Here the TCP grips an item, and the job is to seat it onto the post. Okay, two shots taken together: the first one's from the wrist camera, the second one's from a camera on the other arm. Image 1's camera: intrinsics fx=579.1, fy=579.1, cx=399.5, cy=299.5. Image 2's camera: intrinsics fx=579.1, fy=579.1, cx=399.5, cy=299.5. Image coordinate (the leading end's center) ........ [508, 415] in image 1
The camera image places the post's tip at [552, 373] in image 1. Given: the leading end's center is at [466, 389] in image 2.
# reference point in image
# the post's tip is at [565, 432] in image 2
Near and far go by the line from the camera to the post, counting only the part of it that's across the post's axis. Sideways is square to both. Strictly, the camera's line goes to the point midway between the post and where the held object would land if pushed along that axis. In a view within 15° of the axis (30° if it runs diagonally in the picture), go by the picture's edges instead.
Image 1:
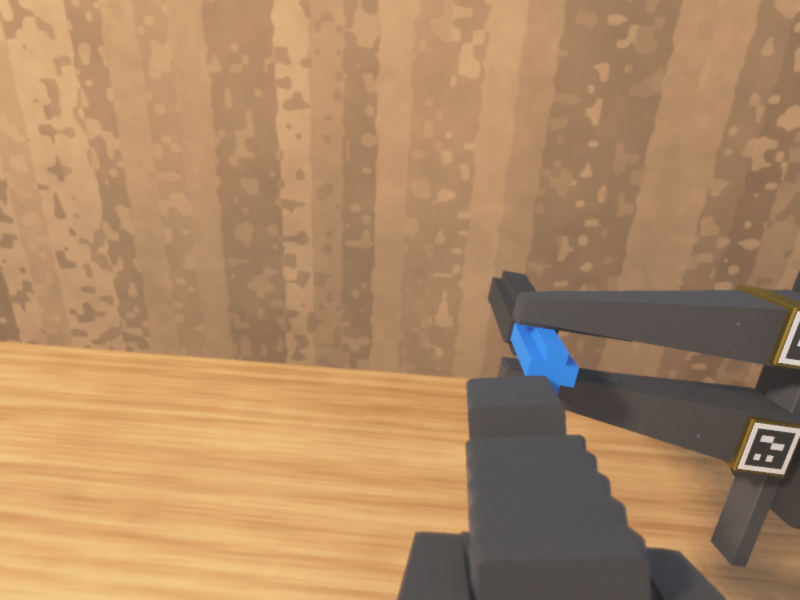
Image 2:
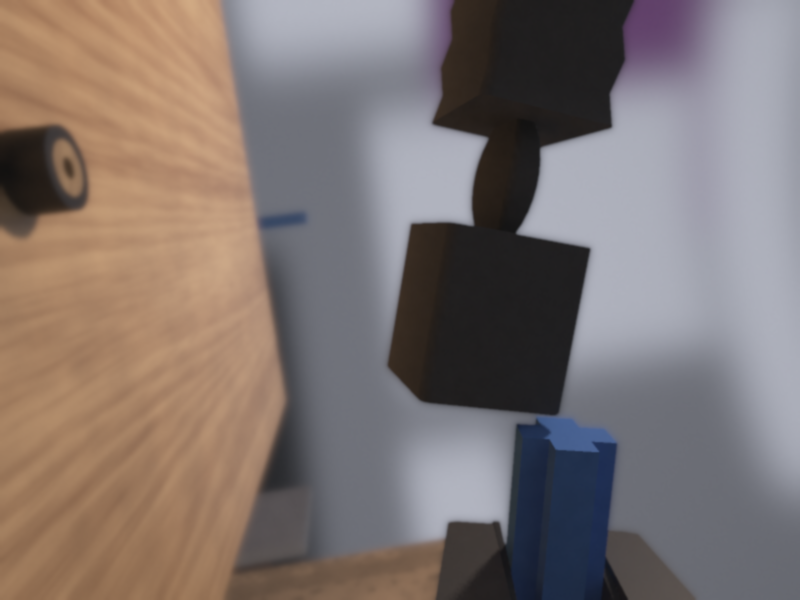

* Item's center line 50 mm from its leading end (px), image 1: [535, 514]
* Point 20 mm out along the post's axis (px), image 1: [570, 407]
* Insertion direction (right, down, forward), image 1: [0.06, -0.26, 0.97]
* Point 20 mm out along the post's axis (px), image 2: [579, 283]
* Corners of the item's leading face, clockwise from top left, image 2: [384, 366], [501, 379], [563, 417], [419, 403]
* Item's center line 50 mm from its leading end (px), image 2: [528, 44]
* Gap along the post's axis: 3 mm
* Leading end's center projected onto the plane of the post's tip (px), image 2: [465, 406]
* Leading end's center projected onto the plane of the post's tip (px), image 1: [507, 411]
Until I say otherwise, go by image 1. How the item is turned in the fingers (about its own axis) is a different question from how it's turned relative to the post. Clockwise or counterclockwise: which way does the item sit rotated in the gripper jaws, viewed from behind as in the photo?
Counterclockwise
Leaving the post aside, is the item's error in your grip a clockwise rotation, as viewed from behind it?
No
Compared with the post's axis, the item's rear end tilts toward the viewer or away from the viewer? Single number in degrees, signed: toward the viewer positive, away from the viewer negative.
7
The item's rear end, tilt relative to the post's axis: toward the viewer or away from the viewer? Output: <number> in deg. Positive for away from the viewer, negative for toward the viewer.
-7
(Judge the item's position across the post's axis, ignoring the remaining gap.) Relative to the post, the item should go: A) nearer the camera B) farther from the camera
A
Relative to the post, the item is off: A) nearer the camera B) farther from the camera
B
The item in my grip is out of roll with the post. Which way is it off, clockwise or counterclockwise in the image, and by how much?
Counterclockwise, by 15°.
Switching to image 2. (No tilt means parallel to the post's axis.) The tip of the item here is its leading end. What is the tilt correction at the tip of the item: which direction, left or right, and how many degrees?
Right, 6°
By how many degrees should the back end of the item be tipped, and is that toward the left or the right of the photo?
6°, toward the left.
